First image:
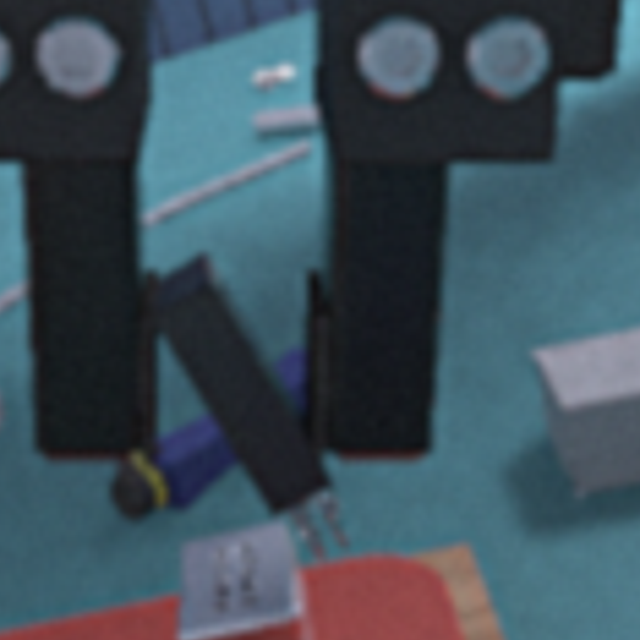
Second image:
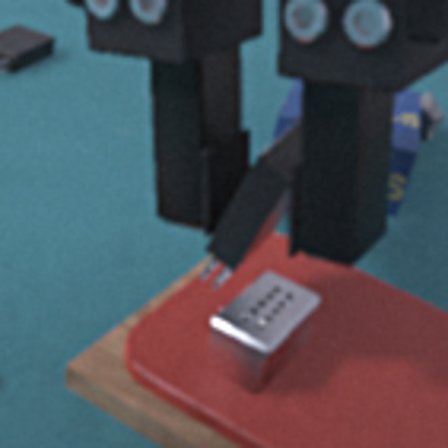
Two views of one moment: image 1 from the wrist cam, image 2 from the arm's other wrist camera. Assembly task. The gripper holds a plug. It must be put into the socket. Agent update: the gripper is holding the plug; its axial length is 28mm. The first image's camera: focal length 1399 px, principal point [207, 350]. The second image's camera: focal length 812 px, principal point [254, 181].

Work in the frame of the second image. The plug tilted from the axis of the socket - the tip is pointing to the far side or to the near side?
Far side
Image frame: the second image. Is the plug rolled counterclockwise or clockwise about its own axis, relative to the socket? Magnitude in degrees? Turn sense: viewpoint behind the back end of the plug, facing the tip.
4° counterclockwise
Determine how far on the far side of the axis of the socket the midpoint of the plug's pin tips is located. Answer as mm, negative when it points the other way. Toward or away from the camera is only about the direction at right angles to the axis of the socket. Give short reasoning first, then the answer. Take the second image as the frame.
The second image: tip at [224, 267], socket at [268, 306]
The first image: tip at [329, 530], socket at [235, 575]
Let g be the gap along the axis, d the offset away from the second image's camera, and s the offset to the right in the second image
s ≈ -8.6 mm
In the second image it looks 4.5 mm out along the axis: 0.8 g + 0.6 d + 0.02 s = 4.5
In the first image it looks 1.7 mm out along the axis: 0.88 g - 0.45 d - 0.14 s = 1.7
Solving: g = 2.7 mm, d = 4.2 mm
Final answer: 4.2
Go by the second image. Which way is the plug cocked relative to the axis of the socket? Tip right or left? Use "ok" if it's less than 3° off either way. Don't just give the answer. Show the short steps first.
Tip at [224, 267]
20 mm back along its center line: [274, 184]
If it were straight, that would be at [246, 163]
The difference has a component of 31.8 px right
At about 6.48 px/mm, that's 31.8 / 6.48 = 4.9 mm
Its back end leans asin(4.9 / 20) = 14° that way, so its tip points left
Final answer: Left
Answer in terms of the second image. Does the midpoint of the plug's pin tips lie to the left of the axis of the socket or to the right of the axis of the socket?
Left
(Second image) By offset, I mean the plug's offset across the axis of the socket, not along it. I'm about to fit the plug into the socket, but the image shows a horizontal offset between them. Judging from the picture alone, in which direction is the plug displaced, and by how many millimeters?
Left, 8.6 mm.
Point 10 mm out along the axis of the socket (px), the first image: [210, 481]
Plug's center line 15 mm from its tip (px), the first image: [249, 398]
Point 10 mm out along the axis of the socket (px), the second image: [280, 257]
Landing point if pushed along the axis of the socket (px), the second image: [221, 280]
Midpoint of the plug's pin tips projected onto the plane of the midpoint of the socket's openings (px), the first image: [335, 556]
